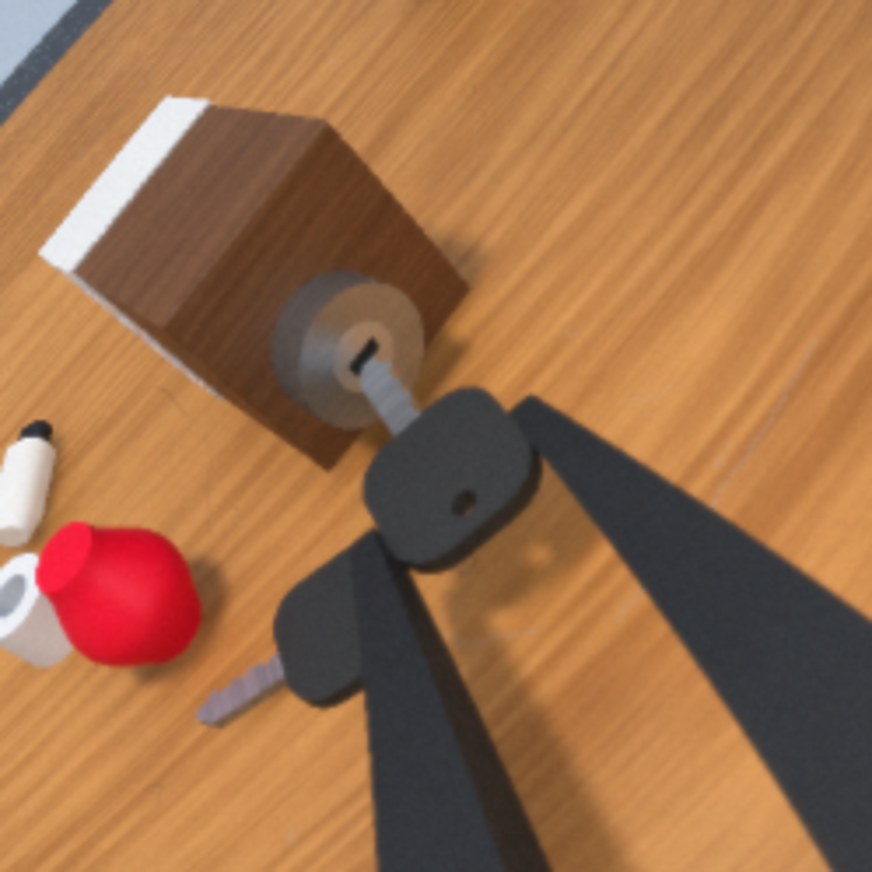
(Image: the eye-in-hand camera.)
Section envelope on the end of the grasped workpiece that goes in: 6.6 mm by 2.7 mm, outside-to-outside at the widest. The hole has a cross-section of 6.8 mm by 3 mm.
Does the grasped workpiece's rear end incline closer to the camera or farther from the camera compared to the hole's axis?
closer
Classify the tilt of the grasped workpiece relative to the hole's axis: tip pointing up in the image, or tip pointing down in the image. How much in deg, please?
up, 17°
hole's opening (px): (364, 356)
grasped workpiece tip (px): (372, 366)
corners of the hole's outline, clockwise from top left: (371, 336), (381, 346), (357, 377), (347, 367)
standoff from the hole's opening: 3.2 mm
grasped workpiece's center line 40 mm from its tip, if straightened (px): (531, 450)
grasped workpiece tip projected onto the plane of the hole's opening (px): (361, 360)
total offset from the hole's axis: 0.8 mm
